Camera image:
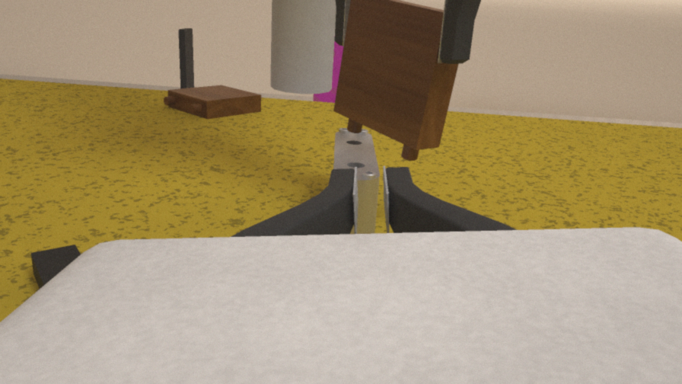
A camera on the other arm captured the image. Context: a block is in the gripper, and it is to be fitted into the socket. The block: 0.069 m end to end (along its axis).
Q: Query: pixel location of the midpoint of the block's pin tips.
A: [380, 144]

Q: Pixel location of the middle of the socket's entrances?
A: [355, 153]

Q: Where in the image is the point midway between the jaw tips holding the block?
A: [395, 53]

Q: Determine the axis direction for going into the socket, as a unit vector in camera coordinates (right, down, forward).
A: [-0.06, 0.94, 0.33]

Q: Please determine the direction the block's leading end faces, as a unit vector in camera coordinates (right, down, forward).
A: [-0.16, 0.91, 0.37]

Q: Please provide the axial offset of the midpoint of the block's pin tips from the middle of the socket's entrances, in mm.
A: 4.2 mm

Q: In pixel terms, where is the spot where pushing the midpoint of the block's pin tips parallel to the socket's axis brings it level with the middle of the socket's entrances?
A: [379, 152]

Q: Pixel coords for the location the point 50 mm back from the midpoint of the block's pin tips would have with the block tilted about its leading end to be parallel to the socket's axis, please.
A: [388, 43]

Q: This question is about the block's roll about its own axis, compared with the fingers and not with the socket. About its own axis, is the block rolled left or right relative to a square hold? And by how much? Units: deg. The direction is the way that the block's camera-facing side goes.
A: right, 0.1°

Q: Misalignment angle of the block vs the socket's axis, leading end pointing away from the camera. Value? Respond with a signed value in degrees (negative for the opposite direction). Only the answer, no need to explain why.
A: 2.4

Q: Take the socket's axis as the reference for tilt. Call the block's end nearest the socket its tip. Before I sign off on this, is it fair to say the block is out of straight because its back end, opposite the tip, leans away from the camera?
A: No

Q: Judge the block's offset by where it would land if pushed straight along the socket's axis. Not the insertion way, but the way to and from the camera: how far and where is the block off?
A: 5.2 mm too far from the camera

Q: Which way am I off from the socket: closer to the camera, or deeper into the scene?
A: Deeper into the scene.

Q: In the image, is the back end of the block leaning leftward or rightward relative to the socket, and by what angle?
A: Rightward, 5.9°

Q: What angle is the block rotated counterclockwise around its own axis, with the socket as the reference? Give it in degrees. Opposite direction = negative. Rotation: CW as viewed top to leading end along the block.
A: 39.4

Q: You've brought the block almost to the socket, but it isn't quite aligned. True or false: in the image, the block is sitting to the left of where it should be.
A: False

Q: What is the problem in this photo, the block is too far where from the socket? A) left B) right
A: B
